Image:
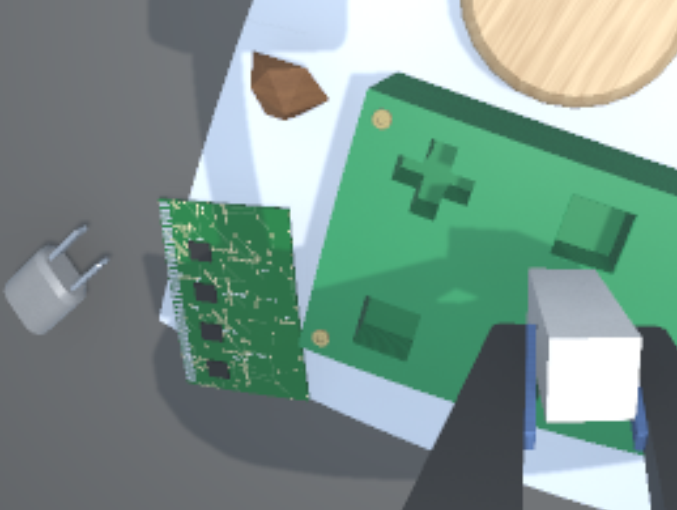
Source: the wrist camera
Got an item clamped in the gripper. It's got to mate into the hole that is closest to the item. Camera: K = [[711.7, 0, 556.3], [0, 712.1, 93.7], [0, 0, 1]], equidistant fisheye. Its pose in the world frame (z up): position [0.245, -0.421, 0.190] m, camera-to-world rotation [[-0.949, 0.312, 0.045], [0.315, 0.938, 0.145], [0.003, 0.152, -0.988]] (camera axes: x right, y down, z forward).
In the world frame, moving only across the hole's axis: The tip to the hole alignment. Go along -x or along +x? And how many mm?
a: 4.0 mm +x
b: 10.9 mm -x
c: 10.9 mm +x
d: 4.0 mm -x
b
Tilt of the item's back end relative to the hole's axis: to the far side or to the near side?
near side
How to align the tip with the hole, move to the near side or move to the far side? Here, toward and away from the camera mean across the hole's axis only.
near side
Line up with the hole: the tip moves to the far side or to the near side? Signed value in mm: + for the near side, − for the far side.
10.7
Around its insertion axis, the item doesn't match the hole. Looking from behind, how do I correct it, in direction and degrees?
Clockwise by 17°
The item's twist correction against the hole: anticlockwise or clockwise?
The twist correction is clockwise.
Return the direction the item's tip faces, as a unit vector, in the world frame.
[0.15, 0.12, -0.98]
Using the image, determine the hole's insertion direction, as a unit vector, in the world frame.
[0.00, 0.00, -1.00]
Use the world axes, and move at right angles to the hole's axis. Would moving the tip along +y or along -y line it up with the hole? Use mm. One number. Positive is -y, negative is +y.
8.3
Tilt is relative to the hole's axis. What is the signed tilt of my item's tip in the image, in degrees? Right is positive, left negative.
-7°
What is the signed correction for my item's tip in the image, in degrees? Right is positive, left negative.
7°
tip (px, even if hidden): (560,300)
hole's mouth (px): (593,235)
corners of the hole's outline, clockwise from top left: (572,194), (636,216), (612,274), (550,254)
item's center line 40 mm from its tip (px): (586,363)
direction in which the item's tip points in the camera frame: [-0.10, 0.01, 0.99]
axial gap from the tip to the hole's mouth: 11.4 mm
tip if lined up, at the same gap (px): (595,253)
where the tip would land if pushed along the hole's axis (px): (560,279)
